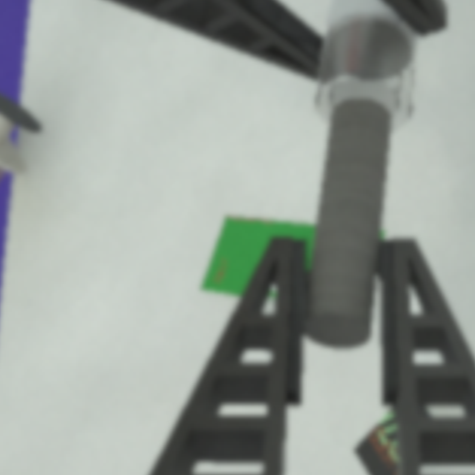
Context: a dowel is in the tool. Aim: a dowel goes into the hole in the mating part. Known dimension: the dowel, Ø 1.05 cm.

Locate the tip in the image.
x=361, y=119

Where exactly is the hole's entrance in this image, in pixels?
x=363, y=106

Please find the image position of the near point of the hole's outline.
x=366, y=81

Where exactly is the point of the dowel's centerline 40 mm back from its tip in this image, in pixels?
x=337, y=322

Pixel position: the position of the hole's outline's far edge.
x=361, y=129

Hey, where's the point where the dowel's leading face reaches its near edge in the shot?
x=363, y=98

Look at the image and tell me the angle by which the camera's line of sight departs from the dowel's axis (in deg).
48.6°

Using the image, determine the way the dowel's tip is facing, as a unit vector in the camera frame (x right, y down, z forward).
[0.10, -0.84, 0.53]

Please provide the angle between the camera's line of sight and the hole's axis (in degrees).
47.9°

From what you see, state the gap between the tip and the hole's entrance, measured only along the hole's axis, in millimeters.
6 mm

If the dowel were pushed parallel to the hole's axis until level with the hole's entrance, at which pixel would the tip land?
x=364, y=92

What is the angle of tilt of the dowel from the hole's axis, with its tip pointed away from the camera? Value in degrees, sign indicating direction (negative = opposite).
0.0

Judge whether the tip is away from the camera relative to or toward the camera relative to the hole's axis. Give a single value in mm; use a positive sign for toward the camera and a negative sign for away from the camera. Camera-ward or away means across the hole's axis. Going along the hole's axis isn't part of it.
4
